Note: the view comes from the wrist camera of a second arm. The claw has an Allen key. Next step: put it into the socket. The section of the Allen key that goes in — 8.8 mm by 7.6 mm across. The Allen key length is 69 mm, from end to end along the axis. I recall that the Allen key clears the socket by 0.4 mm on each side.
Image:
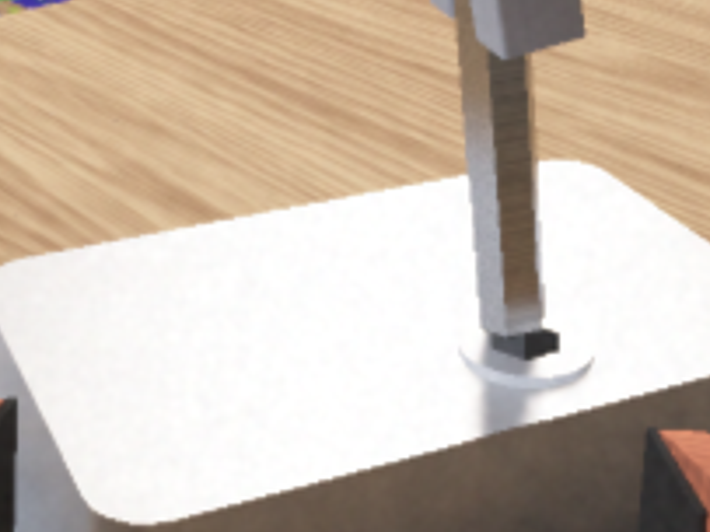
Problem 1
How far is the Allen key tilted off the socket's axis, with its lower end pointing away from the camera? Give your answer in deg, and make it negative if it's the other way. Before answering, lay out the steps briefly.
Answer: Lower end at (513, 323)
30 mm back along its center line: (497, 91)
If it were straight, that would be at (526, 93)
The difference has a component of 2.3 px further from the camera
At about 3.15 px/mm, that's 2.3 / 3.15 = 0.7 mm
Its upper end leans asin(0.7 / 30) = 1° that way, so its lower end points nearer to the camera
Answer: -1
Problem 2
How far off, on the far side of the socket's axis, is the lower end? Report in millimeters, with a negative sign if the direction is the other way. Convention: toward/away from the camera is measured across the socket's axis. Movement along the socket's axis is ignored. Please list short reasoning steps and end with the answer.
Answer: Lower end at (513, 323), socket at (526, 340)
Gap along the axis ≈ 0.5 mm
Pushed straight in, it lands at (512, 327)
Its miss has a component of 11.7 px further from the camera
Scale that way ≈ 4.15 px/mm
Offset = 11.7 / 4.15 = 2.8 mm
Answer: +2.8
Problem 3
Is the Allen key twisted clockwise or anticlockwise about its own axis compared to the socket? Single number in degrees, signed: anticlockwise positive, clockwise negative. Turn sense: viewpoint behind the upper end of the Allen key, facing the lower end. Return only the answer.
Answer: -9
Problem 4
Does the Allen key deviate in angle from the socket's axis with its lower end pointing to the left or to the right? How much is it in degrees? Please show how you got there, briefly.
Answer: Lower end at (513, 323)
30 mm back along its center line: (497, 91)
If it were straight, that would be at (526, 93)
The difference has a component of 29.3 px to the left
At about 8.78 px/mm, that's 29.3 / 8.78 = 3.3 mm
Its upper end leans asin(3.3 / 30) = 6° that way, so its lower end points to the right
Answer: right, 6°
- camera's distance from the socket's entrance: 18.4 cm
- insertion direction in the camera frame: [-0.03, 0.91, 0.41]
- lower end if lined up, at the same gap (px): (527, 336)
